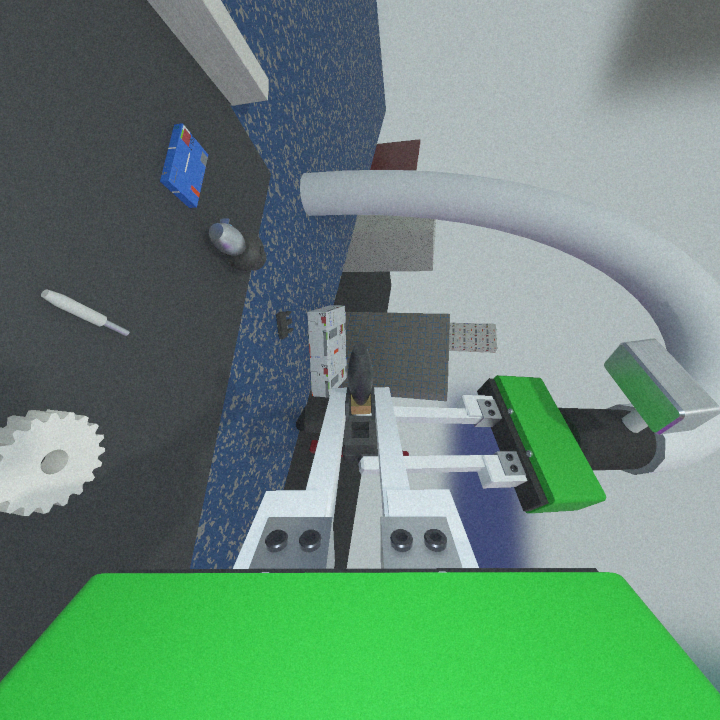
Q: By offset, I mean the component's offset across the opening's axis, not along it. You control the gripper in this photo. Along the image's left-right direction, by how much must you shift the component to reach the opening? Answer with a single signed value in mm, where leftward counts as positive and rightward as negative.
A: +1 mm

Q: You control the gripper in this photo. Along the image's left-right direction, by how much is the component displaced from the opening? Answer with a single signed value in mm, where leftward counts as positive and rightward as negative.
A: -1 mm

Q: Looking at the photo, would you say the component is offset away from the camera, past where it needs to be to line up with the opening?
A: Yes

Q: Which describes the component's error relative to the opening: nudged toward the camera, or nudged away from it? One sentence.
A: It's nudged away from the camera.
